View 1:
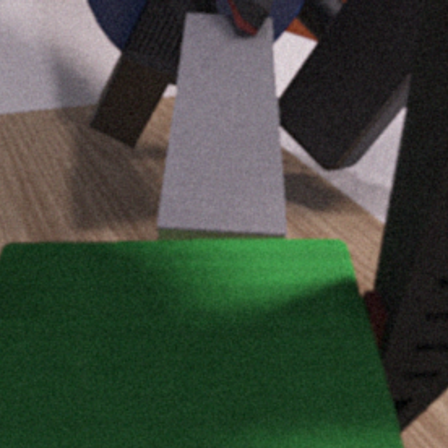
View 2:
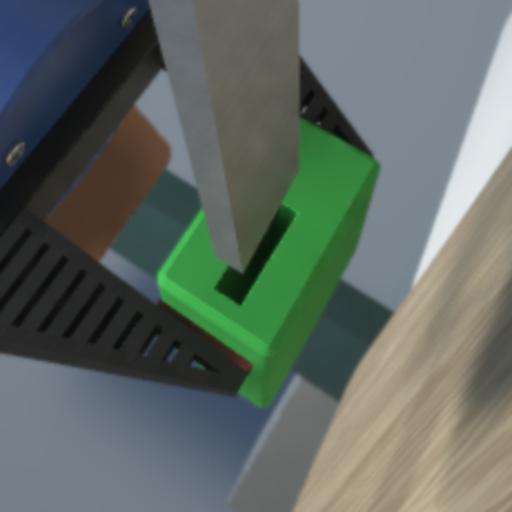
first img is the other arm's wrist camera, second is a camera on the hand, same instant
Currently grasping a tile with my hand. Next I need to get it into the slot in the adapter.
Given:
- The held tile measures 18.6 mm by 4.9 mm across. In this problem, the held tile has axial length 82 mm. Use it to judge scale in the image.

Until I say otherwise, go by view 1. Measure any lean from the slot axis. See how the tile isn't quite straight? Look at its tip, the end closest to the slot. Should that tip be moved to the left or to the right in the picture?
Right
